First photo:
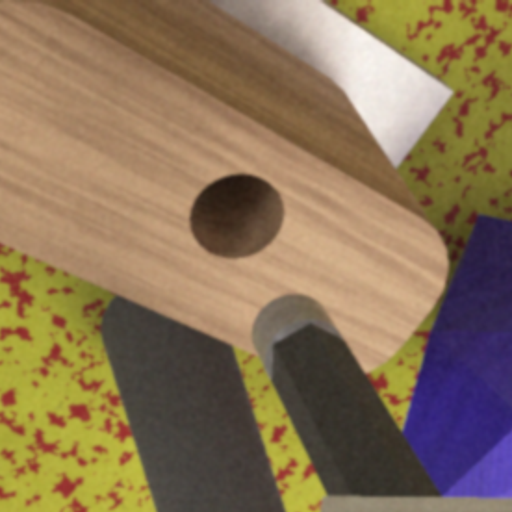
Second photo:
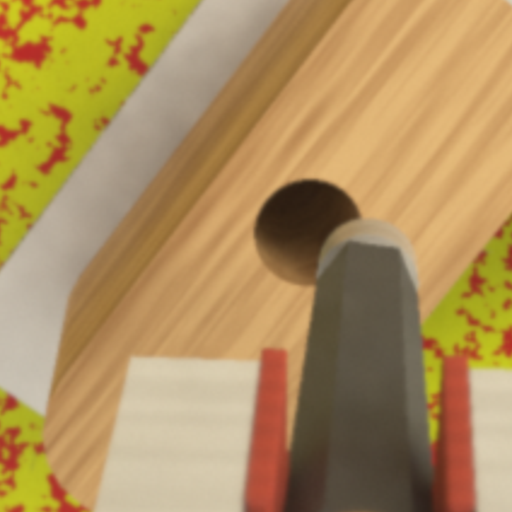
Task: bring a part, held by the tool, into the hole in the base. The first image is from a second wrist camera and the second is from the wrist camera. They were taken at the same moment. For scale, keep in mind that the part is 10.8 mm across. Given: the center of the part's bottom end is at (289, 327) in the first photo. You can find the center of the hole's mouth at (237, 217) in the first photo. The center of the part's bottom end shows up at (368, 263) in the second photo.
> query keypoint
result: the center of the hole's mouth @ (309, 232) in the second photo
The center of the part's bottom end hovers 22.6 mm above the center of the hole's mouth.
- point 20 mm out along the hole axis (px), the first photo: (270, 291)
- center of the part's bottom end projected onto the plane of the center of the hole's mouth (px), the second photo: (343, 218)
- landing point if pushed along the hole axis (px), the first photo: (251, 241)
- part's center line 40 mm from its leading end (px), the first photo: (378, 487)
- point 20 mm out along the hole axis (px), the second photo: (326, 273)
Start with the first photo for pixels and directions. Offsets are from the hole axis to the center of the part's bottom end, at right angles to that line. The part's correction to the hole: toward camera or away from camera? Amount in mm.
Toward camera, 4.7 mm.
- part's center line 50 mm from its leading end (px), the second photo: (362, 420)
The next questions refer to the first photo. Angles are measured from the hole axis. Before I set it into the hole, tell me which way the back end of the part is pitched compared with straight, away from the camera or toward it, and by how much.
Toward the camera by 8°
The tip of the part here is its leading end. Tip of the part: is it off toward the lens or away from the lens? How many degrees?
Away from the lens, 8°
